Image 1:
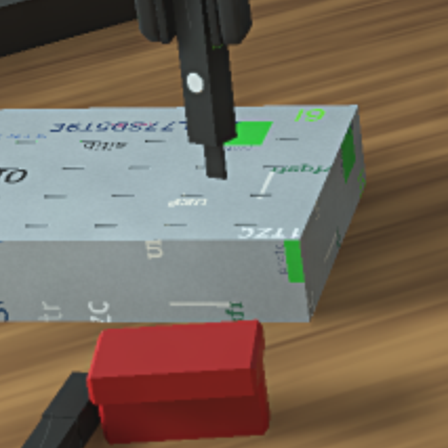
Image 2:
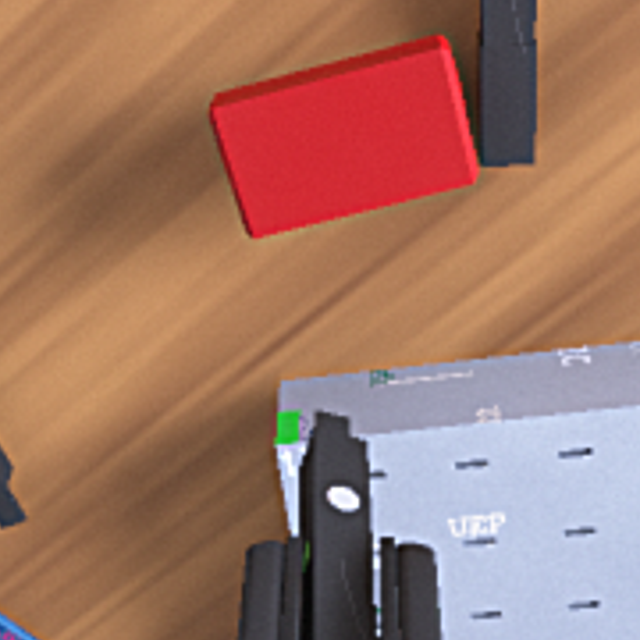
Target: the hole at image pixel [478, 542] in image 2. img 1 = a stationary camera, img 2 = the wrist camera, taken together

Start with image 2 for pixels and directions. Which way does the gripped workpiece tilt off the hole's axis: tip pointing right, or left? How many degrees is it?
left, 1 degree
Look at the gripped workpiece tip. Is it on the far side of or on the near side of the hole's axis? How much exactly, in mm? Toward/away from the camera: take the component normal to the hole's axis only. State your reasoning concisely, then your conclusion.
Image 2: tip at (332, 416), hole at (478, 542)
Image 1: tip at (217, 177), hole at (191, 195)
Let g be the gap along the axis, d the offset away from image 2's camera, and s the offset to the right in image 2
s ≈ -17.6 mm
In image 2 it looks -16.9 mm out along the axis: 0.56 g + 0.82 d + 0.06 s = -16.9
In image 1 it looks 2.5 mm out along the axis: 0.9 g + 0.4 d + 0.15 s = 2.5
Solving: g = 20.5 mm, d = -33.3 mm
Final answer: near side, 33.3 mm
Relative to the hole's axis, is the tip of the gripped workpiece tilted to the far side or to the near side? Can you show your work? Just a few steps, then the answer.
If it were straight, the gripped workpiece would be seen about 30° from end-on
It's seen about 37° from end-on
Its rear end leans 37 - 30 = 7° to the far side, so its tip points to the near side
Final answer: near side
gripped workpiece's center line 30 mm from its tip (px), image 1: (199, 16)
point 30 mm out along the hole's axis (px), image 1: (171, 55)
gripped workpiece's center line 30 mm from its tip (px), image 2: (336, 589)
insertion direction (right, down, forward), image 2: [0.00, -0.55, 0.83]
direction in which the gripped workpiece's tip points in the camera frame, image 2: [-0.02, -0.66, 0.76]
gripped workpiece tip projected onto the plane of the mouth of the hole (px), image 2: (333, 337)
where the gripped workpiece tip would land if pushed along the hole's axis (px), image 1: (231, 277)
